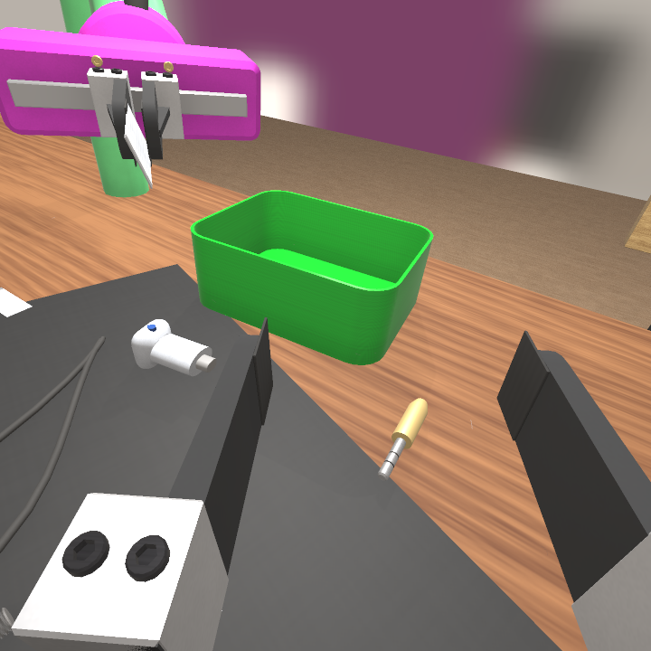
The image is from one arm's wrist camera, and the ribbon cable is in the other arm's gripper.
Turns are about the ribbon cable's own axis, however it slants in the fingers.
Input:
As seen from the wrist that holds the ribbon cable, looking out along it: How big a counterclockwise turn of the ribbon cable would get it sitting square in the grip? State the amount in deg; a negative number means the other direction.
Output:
18

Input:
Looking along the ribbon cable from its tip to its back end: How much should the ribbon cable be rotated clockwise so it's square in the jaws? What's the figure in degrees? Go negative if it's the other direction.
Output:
18

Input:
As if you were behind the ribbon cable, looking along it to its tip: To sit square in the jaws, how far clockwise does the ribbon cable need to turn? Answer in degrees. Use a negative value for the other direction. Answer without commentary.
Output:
-18

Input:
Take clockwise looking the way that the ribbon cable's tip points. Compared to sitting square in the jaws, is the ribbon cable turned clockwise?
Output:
yes
